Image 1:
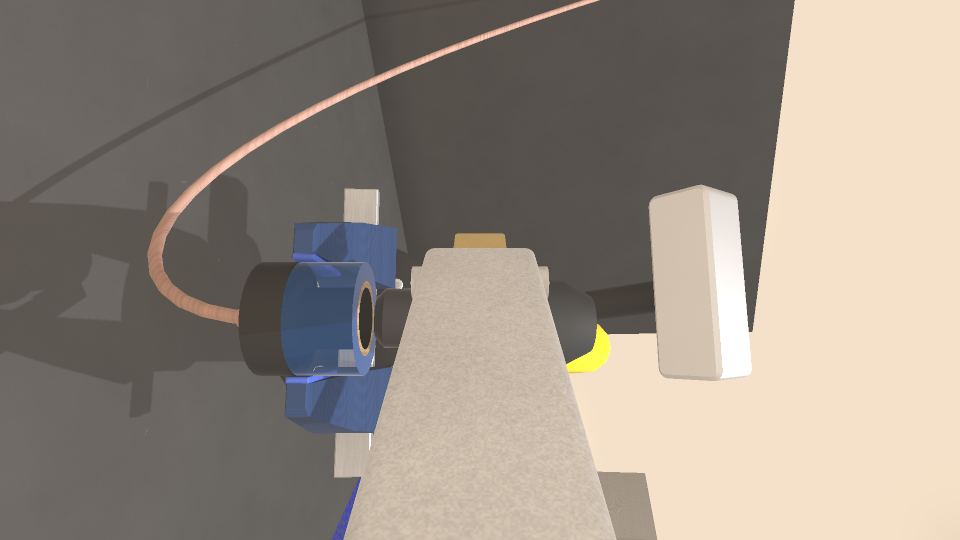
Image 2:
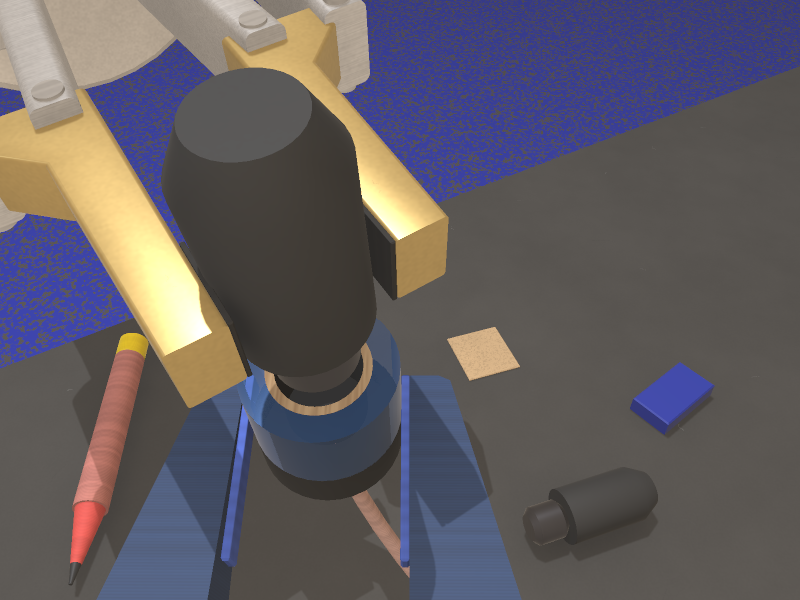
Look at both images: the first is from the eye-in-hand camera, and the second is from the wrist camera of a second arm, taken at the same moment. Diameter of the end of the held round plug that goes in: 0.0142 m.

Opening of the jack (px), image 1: (366, 318)
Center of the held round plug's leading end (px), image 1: (377, 317)
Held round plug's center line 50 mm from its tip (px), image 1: (584, 323)
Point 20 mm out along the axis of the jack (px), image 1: (450, 318)
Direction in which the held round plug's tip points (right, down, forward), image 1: [-1.00, -0.04, -0.06]
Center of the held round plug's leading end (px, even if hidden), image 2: (318, 357)
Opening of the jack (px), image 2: (318, 366)
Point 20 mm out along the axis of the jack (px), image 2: (302, 292)
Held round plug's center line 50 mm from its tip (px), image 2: (245, 119)
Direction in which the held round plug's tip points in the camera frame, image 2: [0.05, 0.55, 0.83]
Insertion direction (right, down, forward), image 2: [0.02, 0.61, 0.80]
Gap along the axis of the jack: 2.6 mm
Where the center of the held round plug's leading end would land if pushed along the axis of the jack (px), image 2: (319, 366)
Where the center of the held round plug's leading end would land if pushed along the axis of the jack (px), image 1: (366, 317)
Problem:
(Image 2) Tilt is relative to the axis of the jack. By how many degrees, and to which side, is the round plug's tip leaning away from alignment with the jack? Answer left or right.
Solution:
2 degrees, right
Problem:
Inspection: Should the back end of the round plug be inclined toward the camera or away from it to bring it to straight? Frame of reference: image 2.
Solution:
The back end should be inclined 3° away from the camera.
